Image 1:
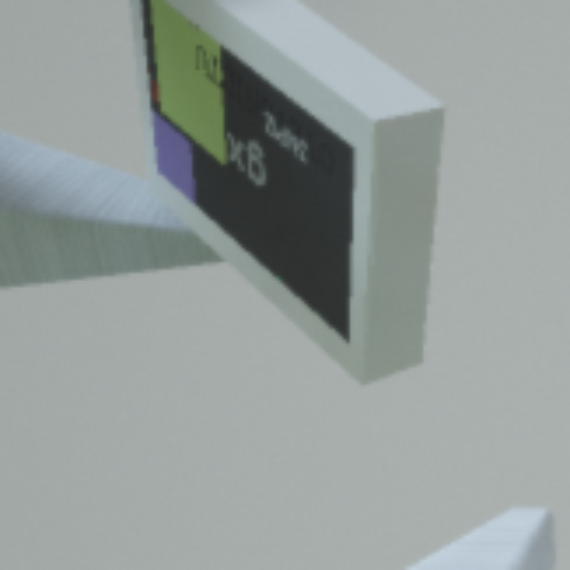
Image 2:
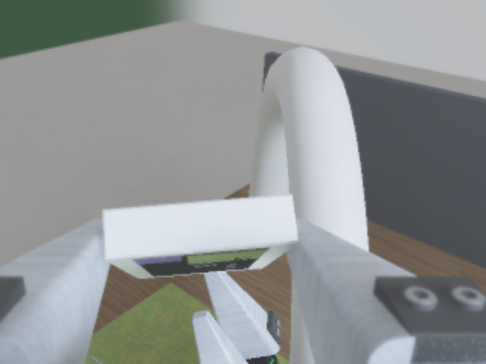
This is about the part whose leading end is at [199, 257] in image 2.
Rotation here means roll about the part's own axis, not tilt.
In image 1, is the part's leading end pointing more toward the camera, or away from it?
toward

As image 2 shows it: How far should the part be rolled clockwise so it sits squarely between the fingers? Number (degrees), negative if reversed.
5

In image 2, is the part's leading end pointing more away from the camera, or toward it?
away

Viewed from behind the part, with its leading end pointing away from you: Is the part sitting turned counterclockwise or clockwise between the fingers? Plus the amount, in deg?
5° counterclockwise
